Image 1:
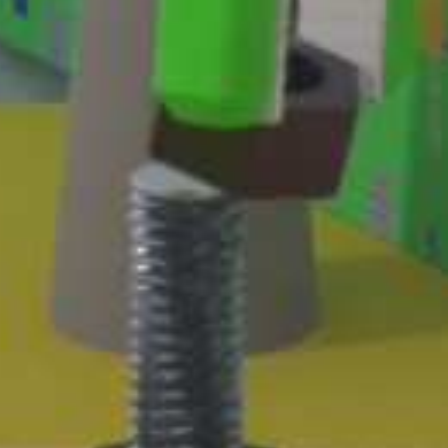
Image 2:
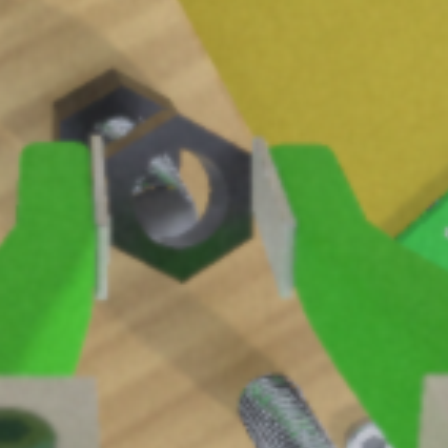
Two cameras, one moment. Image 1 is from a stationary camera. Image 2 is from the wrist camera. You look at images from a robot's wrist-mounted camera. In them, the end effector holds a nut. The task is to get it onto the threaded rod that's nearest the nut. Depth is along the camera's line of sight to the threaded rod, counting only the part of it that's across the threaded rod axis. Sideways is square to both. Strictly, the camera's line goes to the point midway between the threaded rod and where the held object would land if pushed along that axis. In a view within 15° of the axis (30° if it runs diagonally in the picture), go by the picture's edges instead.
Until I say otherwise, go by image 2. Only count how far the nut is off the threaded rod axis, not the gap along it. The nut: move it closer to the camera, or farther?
Farther

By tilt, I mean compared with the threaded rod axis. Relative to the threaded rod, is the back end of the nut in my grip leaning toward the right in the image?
Yes

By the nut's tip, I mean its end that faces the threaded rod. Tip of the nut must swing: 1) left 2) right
2

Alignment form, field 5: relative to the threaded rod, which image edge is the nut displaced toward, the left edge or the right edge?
Right edge

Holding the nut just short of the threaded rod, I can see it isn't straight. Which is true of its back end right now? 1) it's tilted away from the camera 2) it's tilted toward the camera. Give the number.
2

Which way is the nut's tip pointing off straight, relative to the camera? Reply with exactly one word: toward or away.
away
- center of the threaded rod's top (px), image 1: (186, 175)
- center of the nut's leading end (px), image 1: (241, 156)
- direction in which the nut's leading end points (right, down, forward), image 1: [-0.20, 0.94, 0.28]
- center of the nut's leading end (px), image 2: (164, 191)
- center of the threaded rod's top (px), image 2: (159, 226)
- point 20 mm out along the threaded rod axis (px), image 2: (207, 318)
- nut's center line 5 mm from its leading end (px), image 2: (176, 196)
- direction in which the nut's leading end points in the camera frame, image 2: [-0.22, -0.03, 0.98]
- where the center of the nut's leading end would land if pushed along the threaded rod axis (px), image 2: (159, 183)
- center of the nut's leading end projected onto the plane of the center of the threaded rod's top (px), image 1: (241, 185)

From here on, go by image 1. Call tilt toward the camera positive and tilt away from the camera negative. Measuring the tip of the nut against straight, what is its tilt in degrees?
-8°

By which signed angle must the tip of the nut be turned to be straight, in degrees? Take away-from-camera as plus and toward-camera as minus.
-8°
